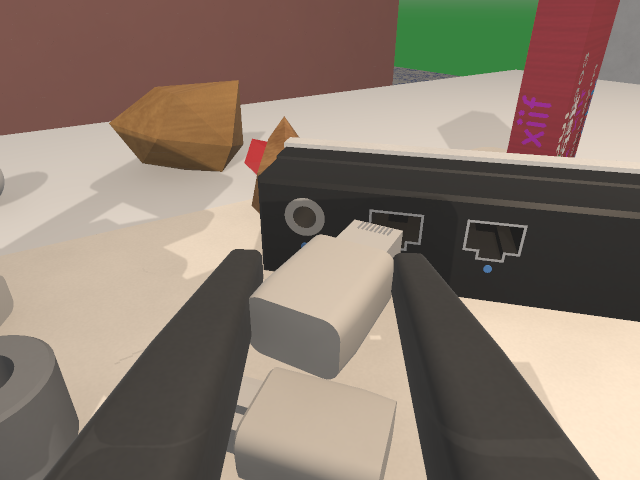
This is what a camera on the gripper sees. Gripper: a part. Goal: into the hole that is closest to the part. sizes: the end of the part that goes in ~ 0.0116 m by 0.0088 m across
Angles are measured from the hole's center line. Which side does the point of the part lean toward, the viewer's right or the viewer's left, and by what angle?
The viewer's right, 14°
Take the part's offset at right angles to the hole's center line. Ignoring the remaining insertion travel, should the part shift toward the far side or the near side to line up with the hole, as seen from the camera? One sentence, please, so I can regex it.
It should shift toward the far side.
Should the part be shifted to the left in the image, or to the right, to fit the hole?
It should be shifted to the right.
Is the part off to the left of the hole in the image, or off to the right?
It's off to the left.
